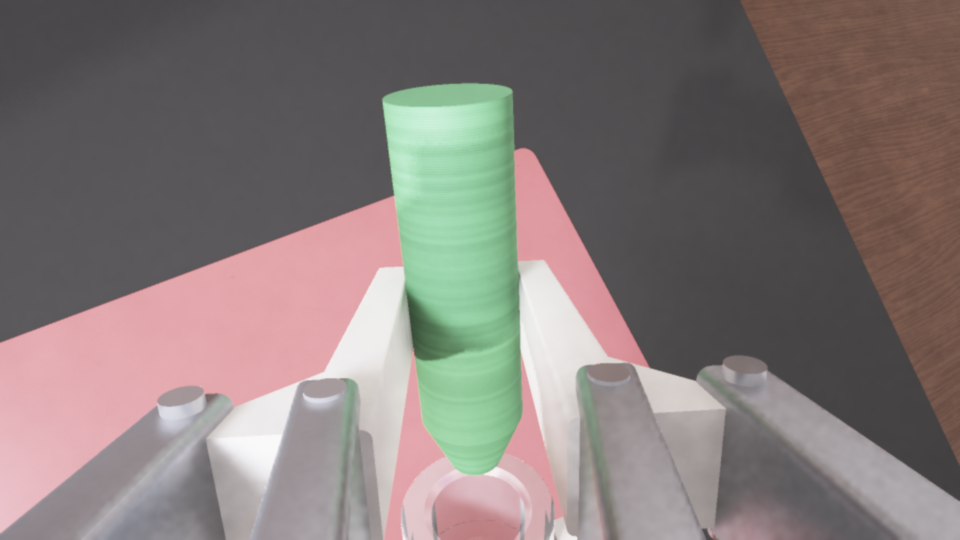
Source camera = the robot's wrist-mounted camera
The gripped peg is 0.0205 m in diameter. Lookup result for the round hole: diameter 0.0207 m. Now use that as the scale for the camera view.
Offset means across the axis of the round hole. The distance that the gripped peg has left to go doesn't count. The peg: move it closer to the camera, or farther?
Closer

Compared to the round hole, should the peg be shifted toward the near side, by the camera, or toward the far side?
Toward the near side, 2.0 mm.

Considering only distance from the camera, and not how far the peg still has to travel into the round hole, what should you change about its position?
Move it closer to the camera

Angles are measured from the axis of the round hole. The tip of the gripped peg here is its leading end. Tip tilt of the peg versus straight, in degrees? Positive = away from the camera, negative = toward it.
-6°

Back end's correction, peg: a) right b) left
a
